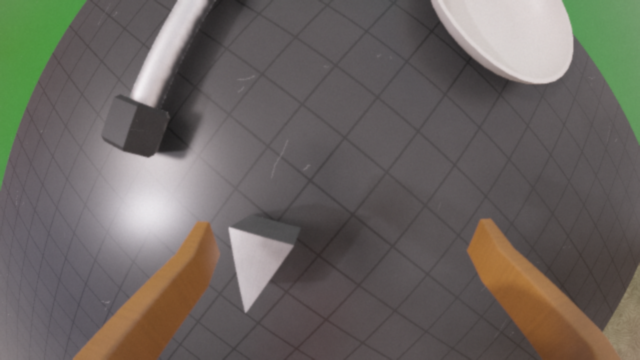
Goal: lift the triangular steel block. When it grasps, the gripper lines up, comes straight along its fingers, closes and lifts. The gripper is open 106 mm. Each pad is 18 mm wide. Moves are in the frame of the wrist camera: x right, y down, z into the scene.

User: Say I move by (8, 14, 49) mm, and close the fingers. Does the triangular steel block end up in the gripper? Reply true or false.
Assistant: false

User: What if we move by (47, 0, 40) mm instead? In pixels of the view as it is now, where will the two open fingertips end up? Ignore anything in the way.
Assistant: (330, 225) and (502, 218)

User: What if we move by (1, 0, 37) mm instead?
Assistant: (242, 225) and (440, 223)

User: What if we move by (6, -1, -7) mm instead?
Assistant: (222, 242) and (493, 236)

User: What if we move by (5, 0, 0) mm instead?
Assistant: (226, 239) and (482, 235)
